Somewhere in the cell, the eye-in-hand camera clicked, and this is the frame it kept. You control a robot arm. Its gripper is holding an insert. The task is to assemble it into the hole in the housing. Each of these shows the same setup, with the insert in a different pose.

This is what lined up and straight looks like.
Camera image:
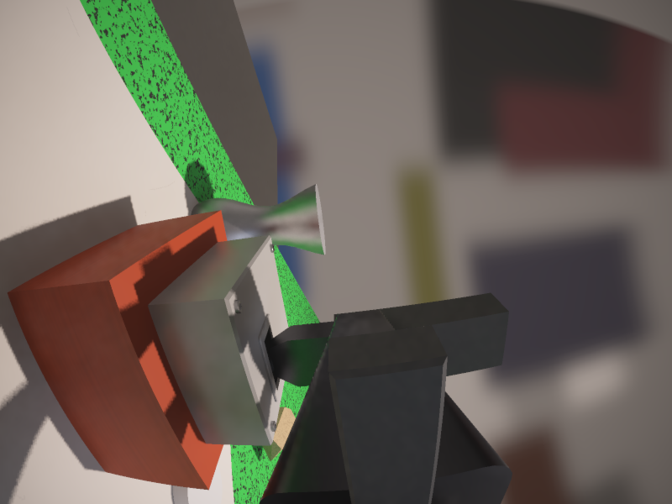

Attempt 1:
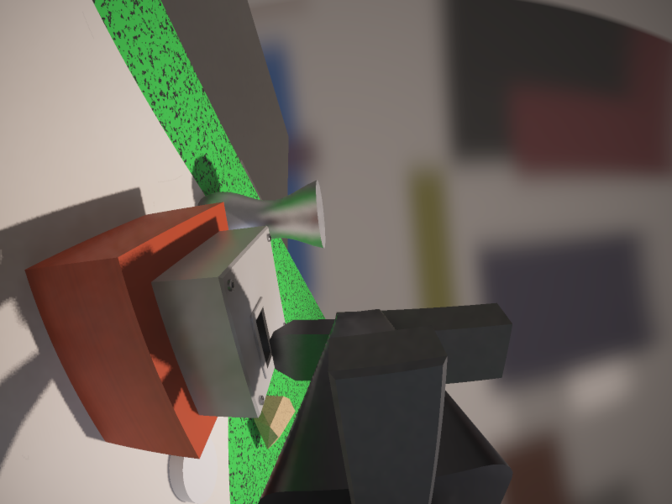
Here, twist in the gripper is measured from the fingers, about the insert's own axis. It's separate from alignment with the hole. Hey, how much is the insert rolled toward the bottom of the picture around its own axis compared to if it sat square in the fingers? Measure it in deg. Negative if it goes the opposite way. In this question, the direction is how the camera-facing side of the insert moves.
-0.1

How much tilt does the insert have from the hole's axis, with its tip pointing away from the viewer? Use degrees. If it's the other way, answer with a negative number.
2.0

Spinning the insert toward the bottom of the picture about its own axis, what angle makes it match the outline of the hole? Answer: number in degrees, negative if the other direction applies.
0.0

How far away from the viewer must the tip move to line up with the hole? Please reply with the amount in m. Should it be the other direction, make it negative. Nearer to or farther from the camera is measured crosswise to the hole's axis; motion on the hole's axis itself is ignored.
0.0081

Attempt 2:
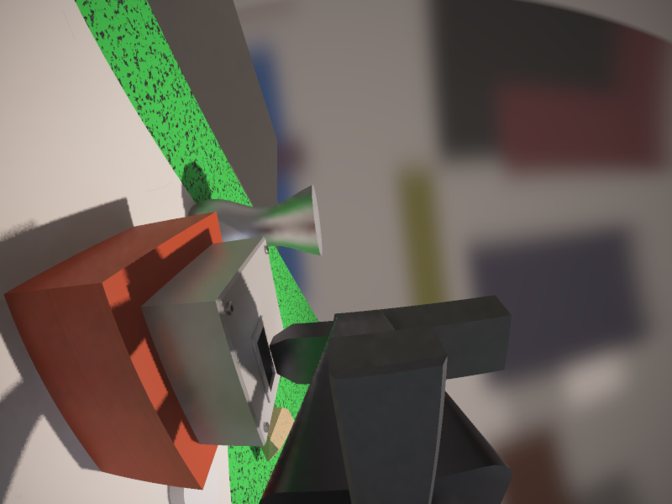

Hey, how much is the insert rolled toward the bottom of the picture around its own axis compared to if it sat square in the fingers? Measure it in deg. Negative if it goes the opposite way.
0.0

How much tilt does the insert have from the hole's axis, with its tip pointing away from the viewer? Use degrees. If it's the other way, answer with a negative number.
4.1

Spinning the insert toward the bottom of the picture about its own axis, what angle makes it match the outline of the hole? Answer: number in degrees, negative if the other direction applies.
0.0

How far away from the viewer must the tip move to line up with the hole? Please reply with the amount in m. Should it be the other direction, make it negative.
-0.0026

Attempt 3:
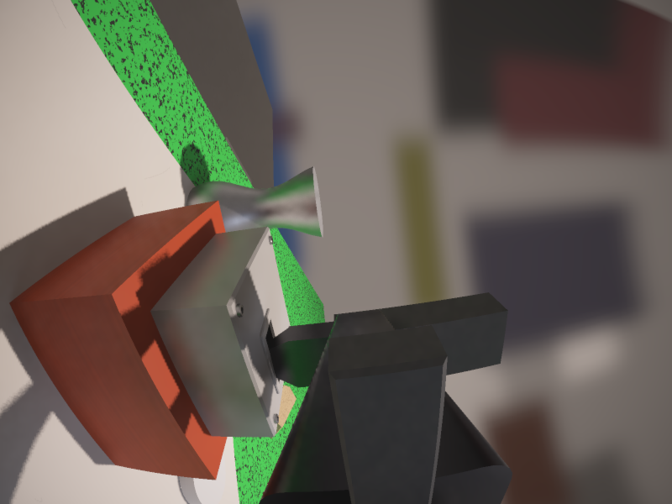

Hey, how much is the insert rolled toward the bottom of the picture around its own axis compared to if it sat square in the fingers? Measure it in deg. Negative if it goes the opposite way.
0.0

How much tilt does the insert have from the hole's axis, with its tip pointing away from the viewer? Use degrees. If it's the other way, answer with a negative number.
-1.8

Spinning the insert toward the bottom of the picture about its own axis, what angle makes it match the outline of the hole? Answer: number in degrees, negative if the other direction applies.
5.3

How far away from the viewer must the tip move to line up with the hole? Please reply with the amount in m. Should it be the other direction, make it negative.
0.0044

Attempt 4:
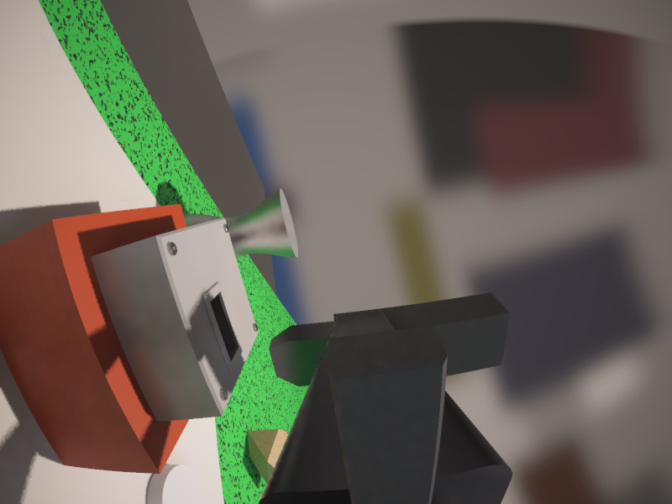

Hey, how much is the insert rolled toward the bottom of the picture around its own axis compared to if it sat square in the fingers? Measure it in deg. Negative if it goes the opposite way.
2.0

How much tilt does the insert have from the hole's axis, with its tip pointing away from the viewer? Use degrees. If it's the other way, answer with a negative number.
0.4

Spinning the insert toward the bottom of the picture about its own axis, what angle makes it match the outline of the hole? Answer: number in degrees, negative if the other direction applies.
-9.0

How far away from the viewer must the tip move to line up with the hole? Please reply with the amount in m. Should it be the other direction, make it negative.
-0.0114

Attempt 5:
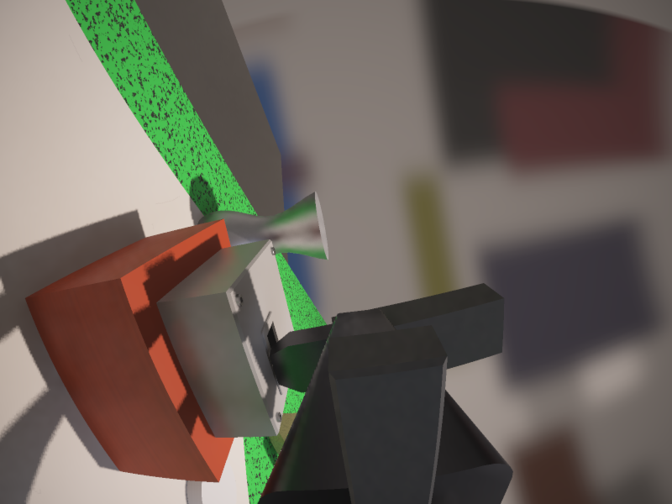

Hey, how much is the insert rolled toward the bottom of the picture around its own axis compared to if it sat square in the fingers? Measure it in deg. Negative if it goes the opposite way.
-2.2

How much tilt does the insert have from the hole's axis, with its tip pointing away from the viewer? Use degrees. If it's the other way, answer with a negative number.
-4.0

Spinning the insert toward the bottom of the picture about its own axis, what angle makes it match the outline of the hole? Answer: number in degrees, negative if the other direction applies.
-0.2

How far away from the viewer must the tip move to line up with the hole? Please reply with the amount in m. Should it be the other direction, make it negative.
0.0083

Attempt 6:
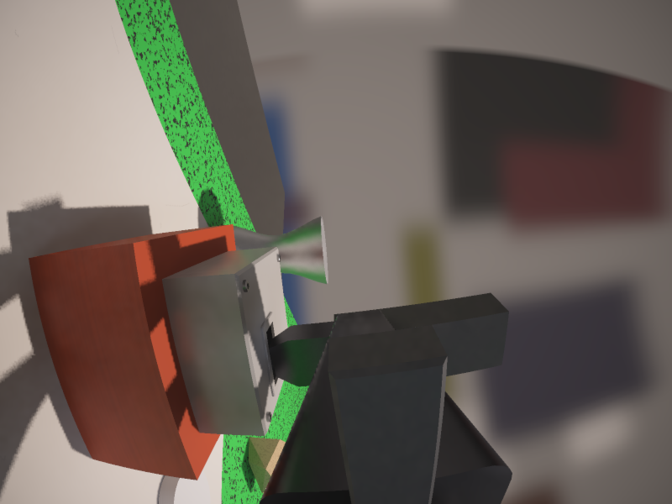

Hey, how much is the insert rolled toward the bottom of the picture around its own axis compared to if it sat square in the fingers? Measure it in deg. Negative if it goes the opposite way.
0.0

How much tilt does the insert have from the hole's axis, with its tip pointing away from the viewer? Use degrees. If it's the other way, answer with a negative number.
0.9

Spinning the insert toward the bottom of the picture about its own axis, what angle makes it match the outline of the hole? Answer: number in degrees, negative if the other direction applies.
-9.7

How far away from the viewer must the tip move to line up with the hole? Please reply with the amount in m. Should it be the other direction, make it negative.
0.0048

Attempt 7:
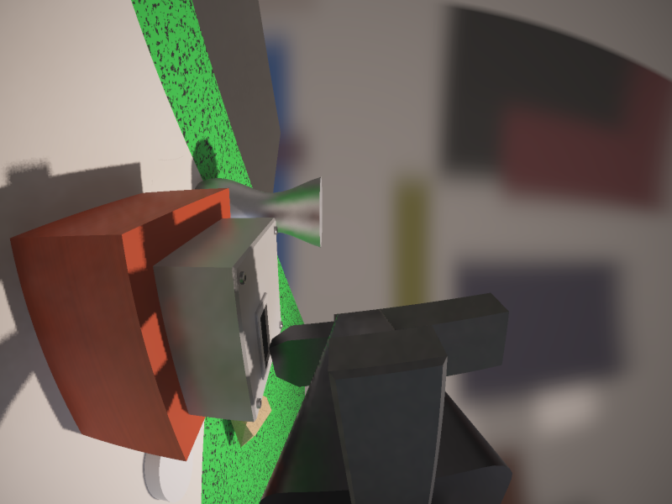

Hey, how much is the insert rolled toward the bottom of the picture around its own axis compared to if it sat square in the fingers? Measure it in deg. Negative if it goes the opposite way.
0.0

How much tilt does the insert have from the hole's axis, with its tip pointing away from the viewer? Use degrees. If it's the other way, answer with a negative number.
4.0

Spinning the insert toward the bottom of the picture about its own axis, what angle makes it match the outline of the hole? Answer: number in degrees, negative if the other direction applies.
0.0

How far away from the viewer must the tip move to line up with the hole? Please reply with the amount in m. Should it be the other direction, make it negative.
0.0007
